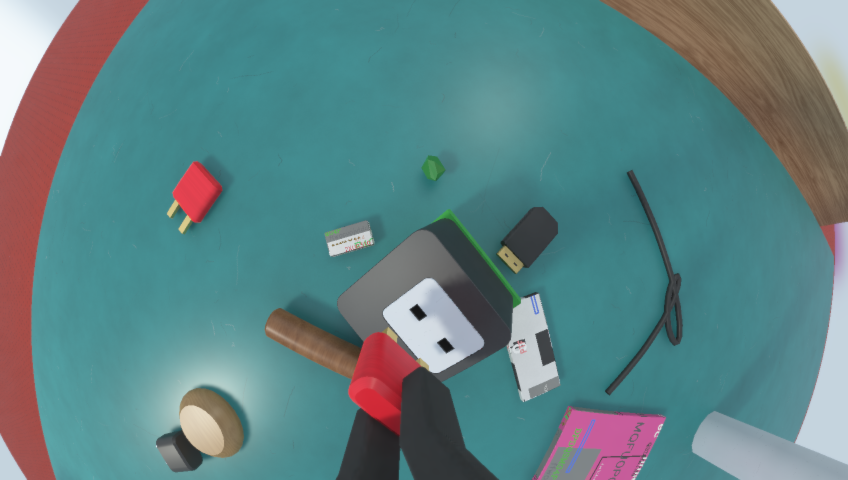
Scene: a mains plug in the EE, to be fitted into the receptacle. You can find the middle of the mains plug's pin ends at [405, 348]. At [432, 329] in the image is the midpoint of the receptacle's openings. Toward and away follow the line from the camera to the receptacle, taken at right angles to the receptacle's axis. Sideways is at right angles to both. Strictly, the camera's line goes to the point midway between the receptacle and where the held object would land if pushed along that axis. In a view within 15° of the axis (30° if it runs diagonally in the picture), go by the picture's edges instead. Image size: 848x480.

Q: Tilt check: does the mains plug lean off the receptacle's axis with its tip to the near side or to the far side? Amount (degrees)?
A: far side, 11°
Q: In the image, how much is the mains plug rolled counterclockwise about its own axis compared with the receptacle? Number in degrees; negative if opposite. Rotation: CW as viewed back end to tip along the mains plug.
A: 1
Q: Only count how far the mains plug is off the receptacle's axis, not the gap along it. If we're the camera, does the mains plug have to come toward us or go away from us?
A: toward us
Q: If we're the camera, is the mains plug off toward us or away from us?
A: away from us
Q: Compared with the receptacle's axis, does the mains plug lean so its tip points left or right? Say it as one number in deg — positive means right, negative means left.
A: -15
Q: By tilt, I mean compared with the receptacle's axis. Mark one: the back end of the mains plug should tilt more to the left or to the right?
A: left
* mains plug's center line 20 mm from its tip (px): [404, 371]
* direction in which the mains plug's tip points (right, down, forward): [-0.03, -0.15, 0.99]
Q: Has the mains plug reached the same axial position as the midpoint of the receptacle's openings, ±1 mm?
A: no
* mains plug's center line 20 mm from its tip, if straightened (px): [389, 371]
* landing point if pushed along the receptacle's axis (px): [414, 336]
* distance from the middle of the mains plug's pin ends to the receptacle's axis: 10.4 mm
